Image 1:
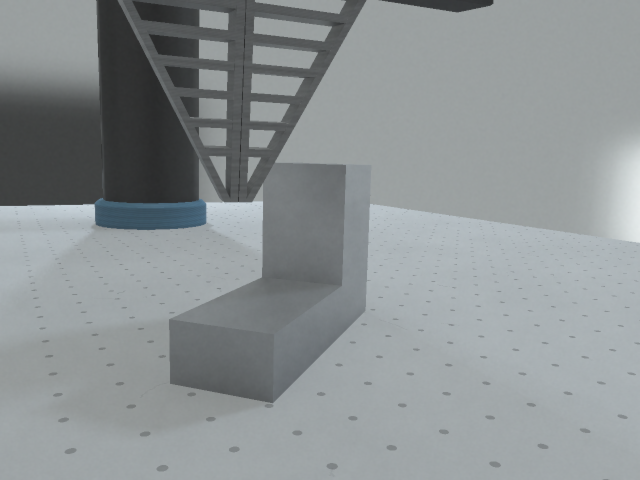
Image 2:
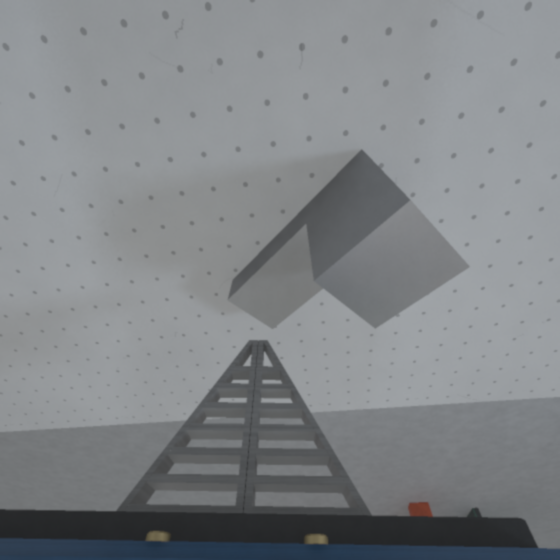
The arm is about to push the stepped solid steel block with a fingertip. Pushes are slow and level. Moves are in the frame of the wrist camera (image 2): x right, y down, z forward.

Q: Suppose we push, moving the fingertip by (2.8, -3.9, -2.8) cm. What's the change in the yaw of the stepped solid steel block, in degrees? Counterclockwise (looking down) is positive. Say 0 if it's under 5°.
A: -12

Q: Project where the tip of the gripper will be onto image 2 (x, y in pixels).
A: (344, 234)

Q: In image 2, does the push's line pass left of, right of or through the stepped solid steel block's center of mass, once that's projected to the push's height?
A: Left of it
